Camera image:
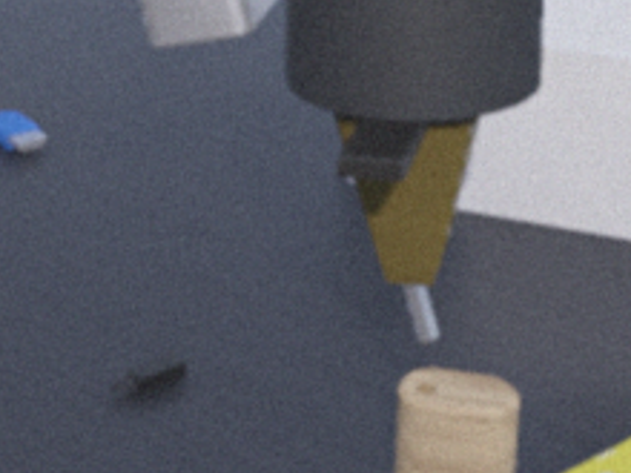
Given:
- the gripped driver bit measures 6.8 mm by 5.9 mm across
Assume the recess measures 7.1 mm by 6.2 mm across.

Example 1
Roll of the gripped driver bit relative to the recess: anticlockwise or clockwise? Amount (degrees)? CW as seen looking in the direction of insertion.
Unclear from this view: probably between 26° clockwise and 32° anticlockwise. I'd look again from closer, or from another side.
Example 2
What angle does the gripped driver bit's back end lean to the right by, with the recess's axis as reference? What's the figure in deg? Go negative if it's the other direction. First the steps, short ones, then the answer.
Tip at [428, 338]
10 mm back along its center line: [420, 308]
If it were straight, that would be at [429, 309]
The difference has a component of 9.8 px to the left
At about 3.26 px/mm, that's 9.8 / 3.26 = 3.0 mm
Its back end leans asin(3.0 / 10) = 17° that way, so its tip points to the right
Answer: -17
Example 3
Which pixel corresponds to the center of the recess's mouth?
[425, 388]
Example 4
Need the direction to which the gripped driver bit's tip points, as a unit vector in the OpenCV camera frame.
[0.27, 0.94, 0.23]
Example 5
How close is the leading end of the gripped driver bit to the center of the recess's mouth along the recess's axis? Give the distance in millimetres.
18.0 mm
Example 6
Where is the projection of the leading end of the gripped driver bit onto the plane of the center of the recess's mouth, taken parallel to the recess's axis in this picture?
[425, 388]
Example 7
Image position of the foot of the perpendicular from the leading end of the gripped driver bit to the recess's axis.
[428, 338]
